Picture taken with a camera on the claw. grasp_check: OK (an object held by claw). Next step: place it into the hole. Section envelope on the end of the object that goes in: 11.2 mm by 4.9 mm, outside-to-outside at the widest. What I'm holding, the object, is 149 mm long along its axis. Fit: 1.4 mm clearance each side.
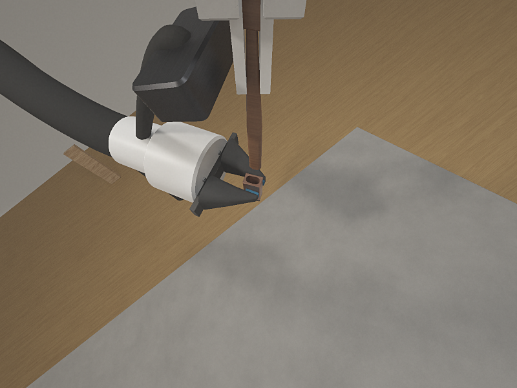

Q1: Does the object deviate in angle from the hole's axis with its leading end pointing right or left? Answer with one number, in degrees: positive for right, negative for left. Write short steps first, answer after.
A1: Leading end at (255, 168)
50 mm back along its center line: (254, 135)
If it were straight, that would be at (254, 135)
The difference has a component of 0.3 px left
At about 1.34 px/mm, that's 0.3 / 1.34 = 0.2 mm
Its rear end leans asin(0.2 / 50) = 0° that way
=> 0
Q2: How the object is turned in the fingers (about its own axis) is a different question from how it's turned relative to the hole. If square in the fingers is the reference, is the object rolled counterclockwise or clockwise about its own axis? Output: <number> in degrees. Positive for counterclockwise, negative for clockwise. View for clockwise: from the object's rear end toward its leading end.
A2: -15
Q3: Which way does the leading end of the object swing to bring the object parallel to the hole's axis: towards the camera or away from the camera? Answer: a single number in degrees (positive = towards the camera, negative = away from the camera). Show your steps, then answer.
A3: Leading end at (255, 168)
50 mm back along its center line: (254, 135)
If it were straight, that would be at (254, 135)
The difference has a component of 0.3 px towards the camera
At about 1.1 px/mm, that's 0.3 / 1.1 = 0.3 mm
Its rear end leans asin(0.3 / 50) = 0° that way
=> 0
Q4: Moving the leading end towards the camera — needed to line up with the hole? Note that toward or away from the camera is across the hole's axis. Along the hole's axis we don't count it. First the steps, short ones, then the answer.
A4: Leading end at (255, 168), hole at (252, 179)
Gap along the axis ≈ 9.6 mm
Pushed straight in, it lands at (255, 173)
Its miss has a component of 6.7 px away from the camera
Scale that way ≈ 0.9 px/mm
Offset = 6.7 / 0.9 = 7.4 mm
=> Yes
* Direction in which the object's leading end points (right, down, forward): [0.00, 0.38, 0.92]
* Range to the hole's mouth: 21.4 cm
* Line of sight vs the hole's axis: 26°
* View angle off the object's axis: 29°
